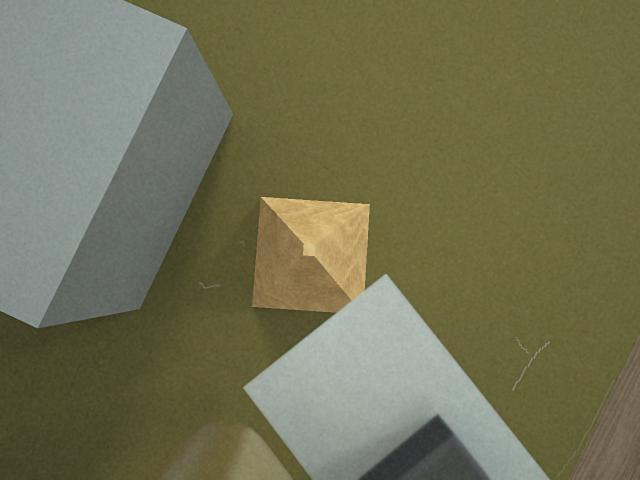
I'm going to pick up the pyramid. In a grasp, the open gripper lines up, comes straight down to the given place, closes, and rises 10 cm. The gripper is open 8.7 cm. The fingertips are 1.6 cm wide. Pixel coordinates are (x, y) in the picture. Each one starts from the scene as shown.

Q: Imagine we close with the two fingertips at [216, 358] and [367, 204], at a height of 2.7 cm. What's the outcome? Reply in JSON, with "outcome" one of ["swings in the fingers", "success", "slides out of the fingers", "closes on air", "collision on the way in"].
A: {"outcome": "slides out of the fingers"}

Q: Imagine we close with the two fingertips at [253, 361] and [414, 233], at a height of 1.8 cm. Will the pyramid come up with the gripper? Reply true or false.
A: false
